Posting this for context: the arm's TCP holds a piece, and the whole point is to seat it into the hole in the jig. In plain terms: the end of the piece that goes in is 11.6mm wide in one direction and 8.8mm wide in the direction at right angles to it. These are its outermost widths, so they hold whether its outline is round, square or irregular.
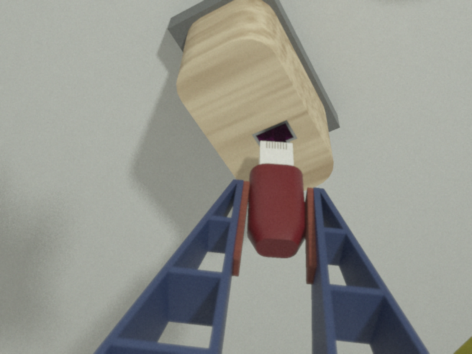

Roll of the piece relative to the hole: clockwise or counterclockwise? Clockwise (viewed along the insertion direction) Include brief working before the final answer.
Across its leading end, its midline runs from (259, 147) to (291, 149)
Matched to the hole, that would run from (261, 154) to (290, 143)
So it's rolled about 32° clockwise
Answer: clockwise
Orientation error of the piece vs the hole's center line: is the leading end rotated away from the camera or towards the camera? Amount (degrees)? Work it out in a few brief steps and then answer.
If it were straight, the piece would be seen about 37° from end-on
It's seen about 40° from end-on
Its tail end leans 40 - 37 = 3° away from the camera, so its leading end points towards the camera
Answer: 3° towards
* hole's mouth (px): (274, 136)
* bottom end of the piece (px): (275, 148)
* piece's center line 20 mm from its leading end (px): (276, 186)
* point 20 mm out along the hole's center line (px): (276, 170)
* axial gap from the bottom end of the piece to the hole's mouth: 7.4 mm
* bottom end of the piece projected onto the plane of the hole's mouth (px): (275, 136)
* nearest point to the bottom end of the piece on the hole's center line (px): (275, 148)
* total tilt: 3°
